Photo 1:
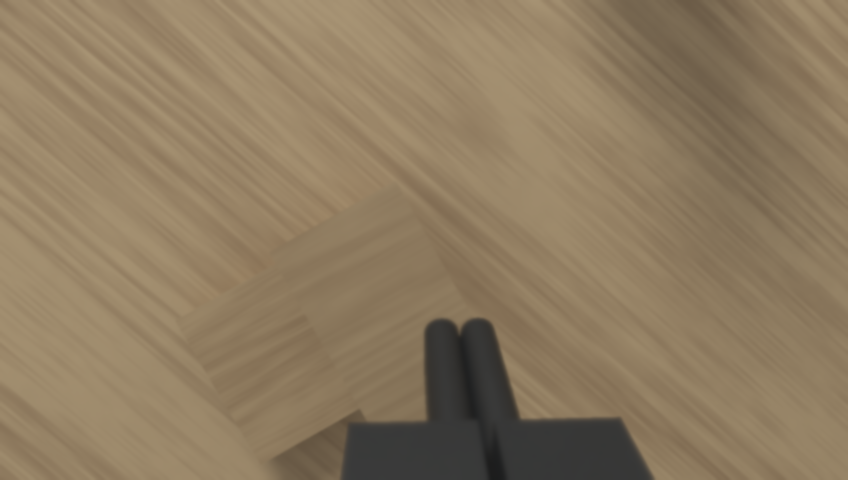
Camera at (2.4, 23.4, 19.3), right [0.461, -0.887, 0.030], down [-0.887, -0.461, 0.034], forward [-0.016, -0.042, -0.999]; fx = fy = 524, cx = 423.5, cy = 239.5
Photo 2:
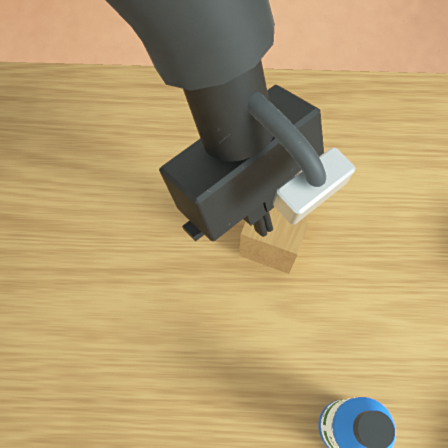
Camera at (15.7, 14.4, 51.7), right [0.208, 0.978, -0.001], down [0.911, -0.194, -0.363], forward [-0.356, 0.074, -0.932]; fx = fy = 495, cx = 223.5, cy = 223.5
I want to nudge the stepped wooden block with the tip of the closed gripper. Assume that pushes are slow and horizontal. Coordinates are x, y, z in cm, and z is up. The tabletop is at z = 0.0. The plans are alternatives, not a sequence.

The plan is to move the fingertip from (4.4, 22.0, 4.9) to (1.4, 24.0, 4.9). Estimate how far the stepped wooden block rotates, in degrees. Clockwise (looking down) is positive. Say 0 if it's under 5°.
-16

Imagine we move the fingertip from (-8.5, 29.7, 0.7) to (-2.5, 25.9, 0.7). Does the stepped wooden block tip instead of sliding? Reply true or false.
false

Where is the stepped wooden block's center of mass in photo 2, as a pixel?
(274, 233)
